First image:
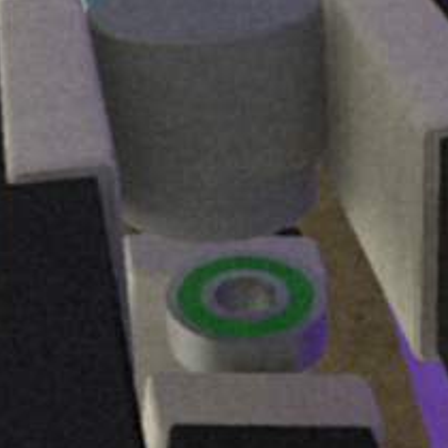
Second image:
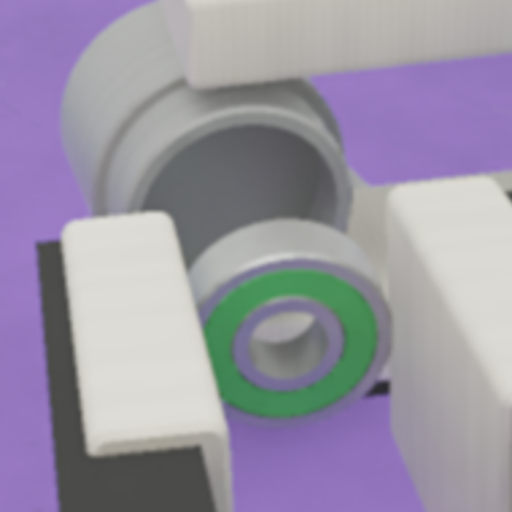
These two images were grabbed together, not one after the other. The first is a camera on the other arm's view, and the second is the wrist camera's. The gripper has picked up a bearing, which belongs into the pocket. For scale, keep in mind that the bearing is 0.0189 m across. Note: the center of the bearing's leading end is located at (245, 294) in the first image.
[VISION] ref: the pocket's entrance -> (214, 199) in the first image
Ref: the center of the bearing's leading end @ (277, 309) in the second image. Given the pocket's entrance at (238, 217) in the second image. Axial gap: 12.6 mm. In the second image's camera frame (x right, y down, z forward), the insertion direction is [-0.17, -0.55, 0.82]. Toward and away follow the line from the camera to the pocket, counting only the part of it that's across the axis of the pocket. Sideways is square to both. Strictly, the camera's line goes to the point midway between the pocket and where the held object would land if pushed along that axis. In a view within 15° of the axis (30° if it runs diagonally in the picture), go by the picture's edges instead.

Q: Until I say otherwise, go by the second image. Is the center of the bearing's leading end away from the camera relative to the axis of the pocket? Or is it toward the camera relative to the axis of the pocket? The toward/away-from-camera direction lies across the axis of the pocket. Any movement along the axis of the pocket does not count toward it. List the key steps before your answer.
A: The second image: leading end at (277, 309), pocket at (238, 217)
The first image: leading end at (245, 294), pocket at (214, 199)
Let g be the gap along the axis, d the offset away from the second image's camera, and s the offset to the right in the second image
s ≈ -0.9 mm
In the second image it looks 9.1 mm out along the axis: 0.55 g + 0.84 d = 9.1
In the first image it looks 11.3 mm out along the axis: 0.91 g + 0.12 d + 0.41 s = 11.3
Solving: g = 12.5 mm, d = 2.7 mm
Answer: Away
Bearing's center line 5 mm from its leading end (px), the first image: (246, 328)
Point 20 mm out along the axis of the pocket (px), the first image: (224, 351)
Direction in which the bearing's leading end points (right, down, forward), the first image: [-0.09, -0.89, -0.45]
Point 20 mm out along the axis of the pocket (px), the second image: (299, 326)
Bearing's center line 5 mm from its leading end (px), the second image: (286, 339)
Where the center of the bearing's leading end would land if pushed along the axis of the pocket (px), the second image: (241, 242)
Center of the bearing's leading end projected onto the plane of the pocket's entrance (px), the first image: (239, 197)
